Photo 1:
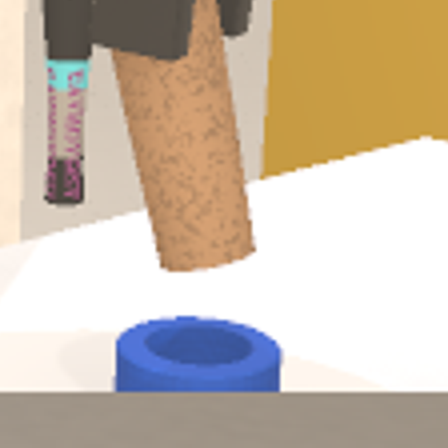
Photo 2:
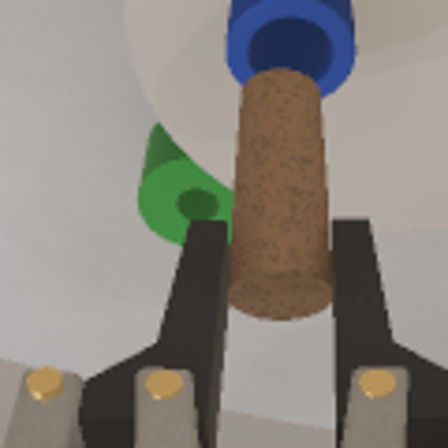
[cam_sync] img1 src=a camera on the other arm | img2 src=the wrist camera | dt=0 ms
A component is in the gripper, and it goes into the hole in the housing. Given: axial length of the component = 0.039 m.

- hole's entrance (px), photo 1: (198, 344)
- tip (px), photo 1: (207, 257)
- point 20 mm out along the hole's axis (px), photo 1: (206, 212)
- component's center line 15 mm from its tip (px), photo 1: (188, 156)
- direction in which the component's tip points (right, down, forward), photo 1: [0.20, 0.96, 0.19]
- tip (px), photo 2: (280, 95)
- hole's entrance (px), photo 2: (290, 53)
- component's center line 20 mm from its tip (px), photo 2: (280, 191)
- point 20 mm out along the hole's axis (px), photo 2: (289, 120)
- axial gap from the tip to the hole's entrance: 12.8 mm
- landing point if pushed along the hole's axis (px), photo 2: (281, 54)
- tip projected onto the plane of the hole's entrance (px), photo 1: (202, 341)

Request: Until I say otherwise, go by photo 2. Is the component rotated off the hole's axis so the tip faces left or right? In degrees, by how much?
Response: 1° left

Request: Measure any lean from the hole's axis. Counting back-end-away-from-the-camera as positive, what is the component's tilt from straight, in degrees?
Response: 15 degrees

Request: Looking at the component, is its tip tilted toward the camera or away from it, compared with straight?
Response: toward

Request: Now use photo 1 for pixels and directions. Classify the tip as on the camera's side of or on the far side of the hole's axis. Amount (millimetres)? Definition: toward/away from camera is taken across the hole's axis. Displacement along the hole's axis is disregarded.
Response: 1.5 mm to the far side

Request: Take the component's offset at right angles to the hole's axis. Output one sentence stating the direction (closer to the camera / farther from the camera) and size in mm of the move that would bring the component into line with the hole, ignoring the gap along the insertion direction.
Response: Move it 1.5 mm closer to the camera.

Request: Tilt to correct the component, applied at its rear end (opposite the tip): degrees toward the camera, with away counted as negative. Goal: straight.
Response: 5°

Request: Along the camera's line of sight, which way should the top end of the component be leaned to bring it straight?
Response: Toward the camera
